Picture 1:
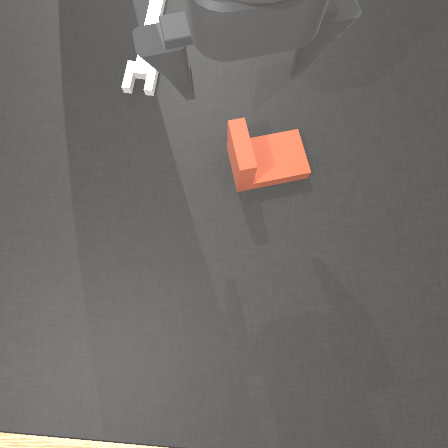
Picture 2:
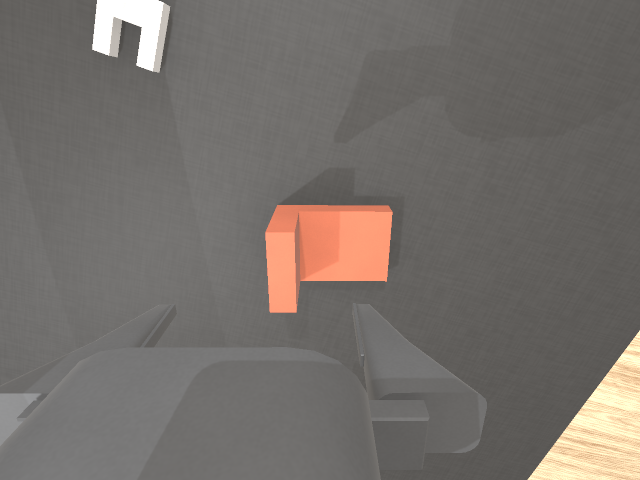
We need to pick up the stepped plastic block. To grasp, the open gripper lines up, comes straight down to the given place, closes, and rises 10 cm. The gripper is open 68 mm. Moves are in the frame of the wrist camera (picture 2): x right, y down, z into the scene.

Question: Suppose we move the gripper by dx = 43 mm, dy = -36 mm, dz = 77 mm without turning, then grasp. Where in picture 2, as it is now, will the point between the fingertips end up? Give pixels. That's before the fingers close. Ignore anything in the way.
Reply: (355, 224)

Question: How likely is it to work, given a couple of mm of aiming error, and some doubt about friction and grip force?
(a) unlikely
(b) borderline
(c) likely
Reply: a
